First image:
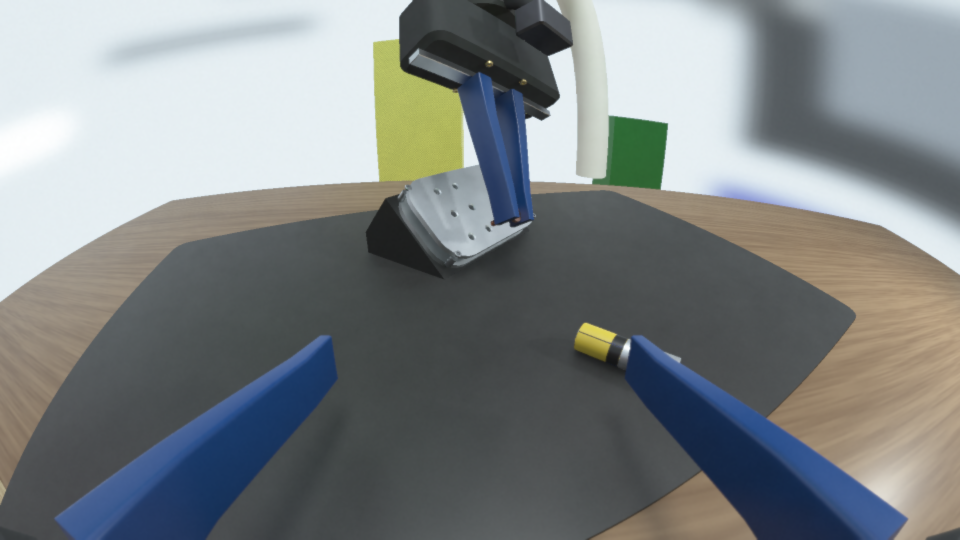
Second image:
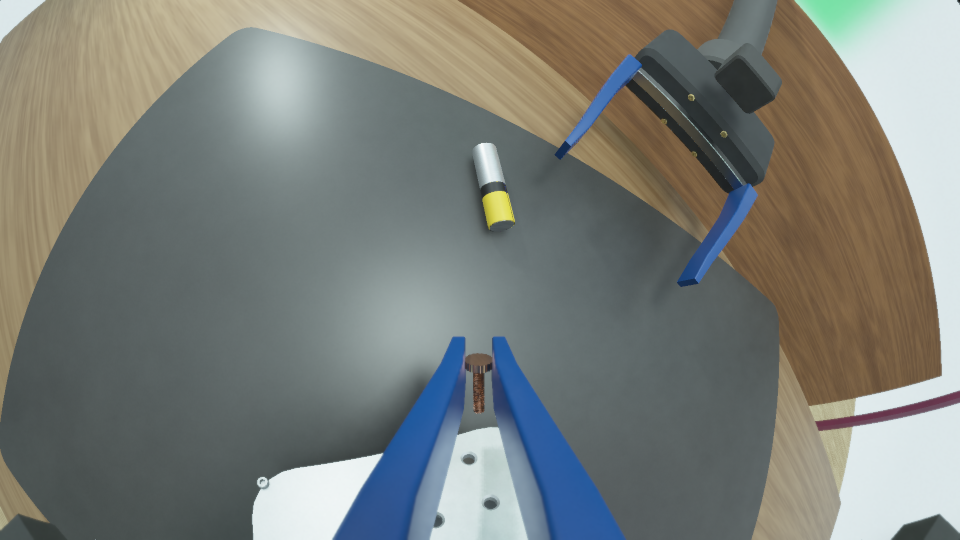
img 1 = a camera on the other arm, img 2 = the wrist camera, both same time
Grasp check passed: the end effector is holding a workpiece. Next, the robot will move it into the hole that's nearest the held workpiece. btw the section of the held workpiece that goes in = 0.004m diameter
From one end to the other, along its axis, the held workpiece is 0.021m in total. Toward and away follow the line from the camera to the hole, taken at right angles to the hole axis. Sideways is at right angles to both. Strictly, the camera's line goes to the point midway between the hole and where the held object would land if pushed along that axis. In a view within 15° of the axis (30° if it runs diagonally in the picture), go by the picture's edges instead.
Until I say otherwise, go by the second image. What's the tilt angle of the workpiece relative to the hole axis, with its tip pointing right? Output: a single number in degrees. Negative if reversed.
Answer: 5
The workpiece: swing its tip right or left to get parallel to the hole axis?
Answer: Left
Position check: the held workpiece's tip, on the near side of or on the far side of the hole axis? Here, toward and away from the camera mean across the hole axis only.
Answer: Far side
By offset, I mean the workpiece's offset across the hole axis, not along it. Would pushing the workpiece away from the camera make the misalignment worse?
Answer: Yes
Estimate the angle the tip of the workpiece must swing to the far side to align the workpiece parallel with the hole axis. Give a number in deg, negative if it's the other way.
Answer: 17
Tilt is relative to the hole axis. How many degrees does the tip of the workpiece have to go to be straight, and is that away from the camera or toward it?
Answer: 17°, away from the camera
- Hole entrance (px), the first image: (472, 236)
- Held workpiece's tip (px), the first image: (492, 223)
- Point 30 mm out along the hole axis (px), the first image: (497, 211)
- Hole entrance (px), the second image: (469, 458)
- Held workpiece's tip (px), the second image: (478, 410)
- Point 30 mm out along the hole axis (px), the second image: (472, 414)
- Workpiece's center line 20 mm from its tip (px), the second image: (478, 361)
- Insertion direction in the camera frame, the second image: [-0.06, 0.87, 0.49]
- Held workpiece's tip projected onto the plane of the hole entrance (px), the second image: (475, 445)
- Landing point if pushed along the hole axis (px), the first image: (472, 243)
